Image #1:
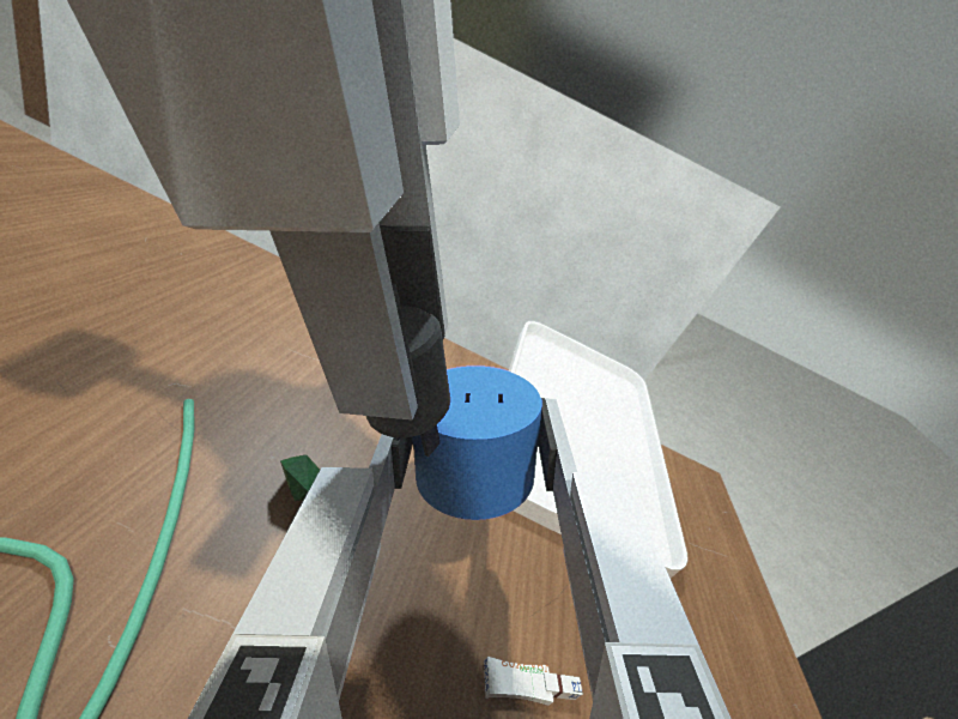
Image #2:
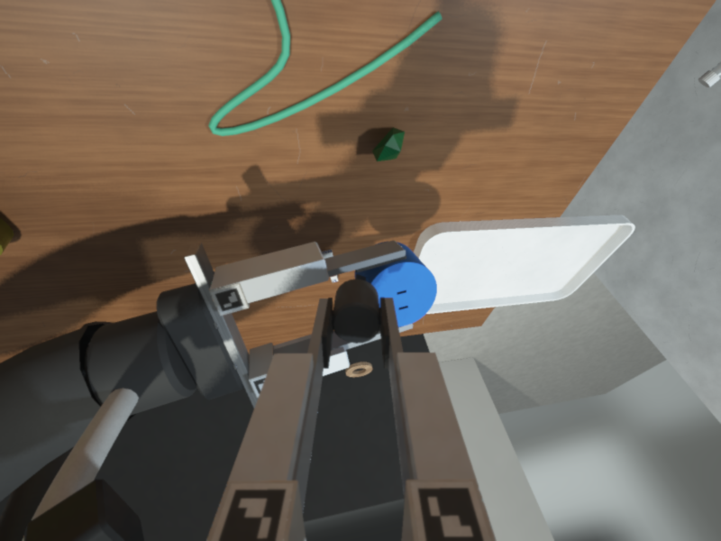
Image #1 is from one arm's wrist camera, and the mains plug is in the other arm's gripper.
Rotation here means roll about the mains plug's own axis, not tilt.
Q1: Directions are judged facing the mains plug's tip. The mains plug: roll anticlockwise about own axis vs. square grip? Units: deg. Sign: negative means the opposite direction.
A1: +22.6
